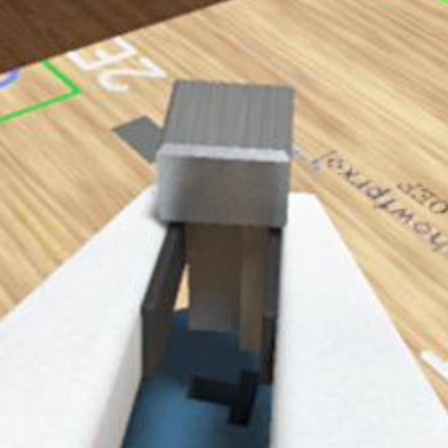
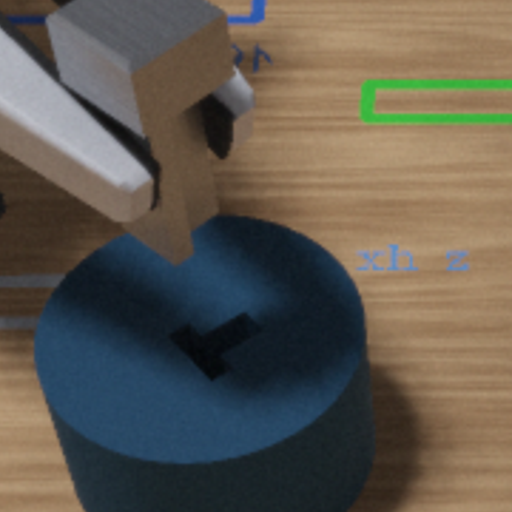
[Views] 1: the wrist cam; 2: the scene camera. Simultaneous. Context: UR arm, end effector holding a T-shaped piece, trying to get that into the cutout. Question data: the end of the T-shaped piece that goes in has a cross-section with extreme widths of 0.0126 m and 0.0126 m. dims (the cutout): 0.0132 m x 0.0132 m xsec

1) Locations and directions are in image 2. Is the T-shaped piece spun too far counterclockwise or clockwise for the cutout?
Counterclockwise
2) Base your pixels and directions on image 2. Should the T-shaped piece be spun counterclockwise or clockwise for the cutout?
Clockwise
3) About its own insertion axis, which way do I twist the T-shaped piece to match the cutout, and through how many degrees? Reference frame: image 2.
Clockwise, through 9 degrees.
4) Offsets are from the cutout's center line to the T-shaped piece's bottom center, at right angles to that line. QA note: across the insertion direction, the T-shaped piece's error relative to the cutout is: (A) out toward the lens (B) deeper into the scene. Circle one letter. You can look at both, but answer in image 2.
B
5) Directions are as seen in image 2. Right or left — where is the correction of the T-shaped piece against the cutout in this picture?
Right
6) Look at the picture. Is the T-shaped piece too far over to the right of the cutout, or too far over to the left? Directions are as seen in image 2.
left
